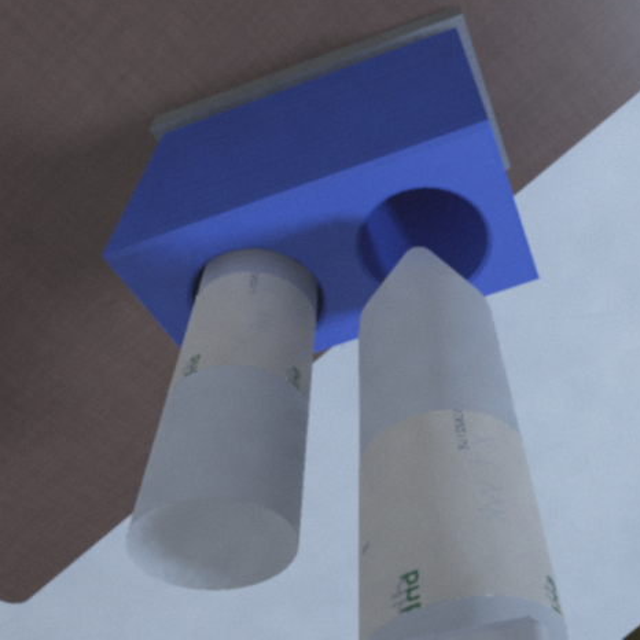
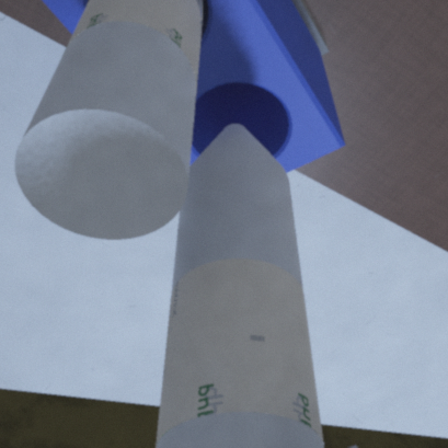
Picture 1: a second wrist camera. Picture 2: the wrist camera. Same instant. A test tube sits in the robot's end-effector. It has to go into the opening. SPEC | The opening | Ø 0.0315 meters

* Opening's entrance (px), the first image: [424, 246]
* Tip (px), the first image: [418, 259]
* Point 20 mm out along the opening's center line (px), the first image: [431, 297]
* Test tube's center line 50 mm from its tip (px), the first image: [436, 414]
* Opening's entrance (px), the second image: [237, 129]
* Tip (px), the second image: [235, 133]
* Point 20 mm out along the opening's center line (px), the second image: [238, 170]
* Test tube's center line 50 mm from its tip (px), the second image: [237, 260]
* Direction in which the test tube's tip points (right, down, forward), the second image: [-0.02, -0.65, 0.76]
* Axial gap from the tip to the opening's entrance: 0.44 cm
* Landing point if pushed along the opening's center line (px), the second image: [235, 125]
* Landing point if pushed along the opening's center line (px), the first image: [417, 248]

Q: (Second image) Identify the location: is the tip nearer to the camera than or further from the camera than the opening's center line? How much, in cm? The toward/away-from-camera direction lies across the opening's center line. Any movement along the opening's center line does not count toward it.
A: Nearer, 0.17 cm

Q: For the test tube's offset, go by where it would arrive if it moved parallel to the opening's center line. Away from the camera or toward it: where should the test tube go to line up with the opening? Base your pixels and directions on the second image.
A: Away from it
